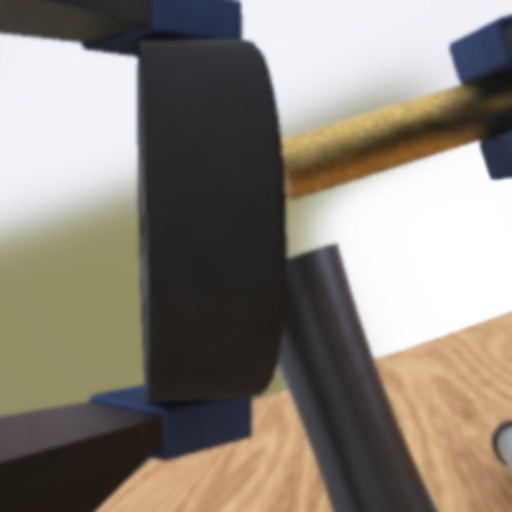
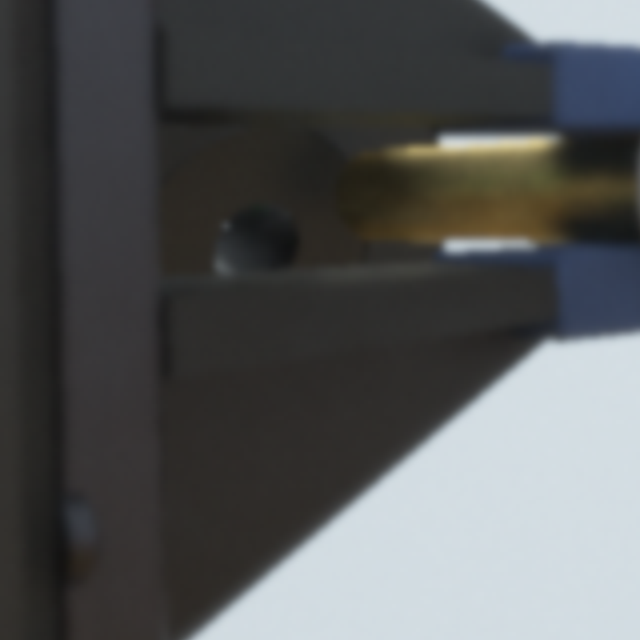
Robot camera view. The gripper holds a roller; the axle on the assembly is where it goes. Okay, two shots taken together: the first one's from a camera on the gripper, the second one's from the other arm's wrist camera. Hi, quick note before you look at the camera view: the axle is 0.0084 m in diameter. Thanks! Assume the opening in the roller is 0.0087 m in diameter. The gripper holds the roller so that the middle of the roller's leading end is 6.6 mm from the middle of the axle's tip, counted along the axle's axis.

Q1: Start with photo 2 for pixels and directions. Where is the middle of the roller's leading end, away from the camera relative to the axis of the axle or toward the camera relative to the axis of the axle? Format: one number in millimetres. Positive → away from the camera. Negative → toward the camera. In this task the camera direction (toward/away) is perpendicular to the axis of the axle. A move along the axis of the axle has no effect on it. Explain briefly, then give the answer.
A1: Photo 2: leading end at (258, 247), axle at (374, 195)
Photo 1: leading end at (255, 217), axle at (281, 171)
Let g be the gap along the axis, d the offset away from photo 2's camera, and s the offset downward in photo 2
s ≈ 4.9 mm
In photo 2 it looks 10.9 mm out along the axis: 0.52 g - 0.86 d + 0.03 s = 10.9
In photo 1 it looks 4.9 mm out along the axis: 0.98 g + 0.18 d - 0.01 s = 4.9
Solving: g = 6.6 mm, d = -8.5 mm
So: -8.5
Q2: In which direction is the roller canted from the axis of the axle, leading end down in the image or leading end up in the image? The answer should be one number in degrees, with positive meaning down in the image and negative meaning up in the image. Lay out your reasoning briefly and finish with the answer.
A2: Leading end at (258, 247)
10 mm back along its center line: (211, 218)
If it were straight, that would be at (211, 246)
The difference has a component of 27.7 px up in the image
At about 10.11 px/mm, that's 27.7 / 10.11 = 2.7 mm
Its tail end leans asin(2.7 / 10) = 16° that way, so its leading end points down in the image
So: 16
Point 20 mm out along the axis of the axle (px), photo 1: (141, 215)
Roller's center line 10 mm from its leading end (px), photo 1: (175, 219)
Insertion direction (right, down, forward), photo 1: [0.95, -0.30, 0.09]
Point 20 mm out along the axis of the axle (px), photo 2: (274, 198)
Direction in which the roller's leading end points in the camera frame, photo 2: [0.65, 0.25, -0.72]
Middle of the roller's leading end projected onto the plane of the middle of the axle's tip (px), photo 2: (291, 248)
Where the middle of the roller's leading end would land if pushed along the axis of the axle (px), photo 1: (304, 202)
